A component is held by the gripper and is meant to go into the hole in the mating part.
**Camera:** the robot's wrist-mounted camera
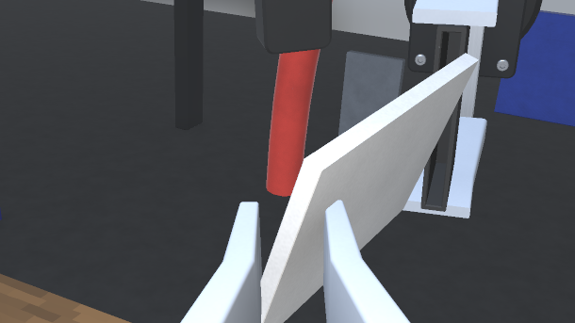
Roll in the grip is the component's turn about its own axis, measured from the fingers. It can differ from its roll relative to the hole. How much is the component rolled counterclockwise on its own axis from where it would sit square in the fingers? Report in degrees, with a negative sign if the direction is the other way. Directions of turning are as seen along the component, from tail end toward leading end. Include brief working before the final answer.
Across its leading end, its midline runs from x=426, y=133 to x=438, y=140
Square in the fingers, that would run from x=425, y=135 to x=438, y=138
So it's rolled about 20° clockwise
Answer: -20
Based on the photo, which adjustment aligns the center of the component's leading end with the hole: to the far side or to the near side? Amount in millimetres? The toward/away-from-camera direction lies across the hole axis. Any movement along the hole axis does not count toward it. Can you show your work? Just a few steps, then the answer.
Leading end at x=432, y=137, hole at x=441, y=125
Gap along the axis ≈ 4.1 mm
Pushed straight in, it lands at x=433, y=132
Its miss has a component of 8.5 px to the far side
Scale that way ≈ 3.07 px/mm
Offset = 8.5 / 3.07 = 2.8 mm
Answer: 2.8 mm to the near side
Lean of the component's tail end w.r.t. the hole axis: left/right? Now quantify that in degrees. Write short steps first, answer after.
Leading end at x=432, y=137
50 mm back along its center line: x=350, y=204
If it were straight, that would be at x=410, y=218
The difference has a component of 62.2 px left
At about 4.17 px/mm, that's 62.2 / 4.17 = 14.9 mm
Its tail end leans asin(14.9 / 50) = 17° that way, so its leading end points right
Answer: 17° left
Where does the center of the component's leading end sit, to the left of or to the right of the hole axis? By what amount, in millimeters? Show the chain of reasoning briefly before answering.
Leading end at x=432, y=137, hole at x=441, y=125
Gap along the axis ≈ 4.1 mm
Pushed straight in, it lands at x=433, y=132
Its miss has a component of 6.4 px left
Scale that way ≈ 3.35 px/mm
Offset = 6.4 / 3.35 = 1.9 mm
Answer: 1.9 mm left
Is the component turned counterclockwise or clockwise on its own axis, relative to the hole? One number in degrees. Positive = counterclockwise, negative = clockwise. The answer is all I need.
-20
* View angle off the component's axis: 31°
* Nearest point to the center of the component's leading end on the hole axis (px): x=440, y=130
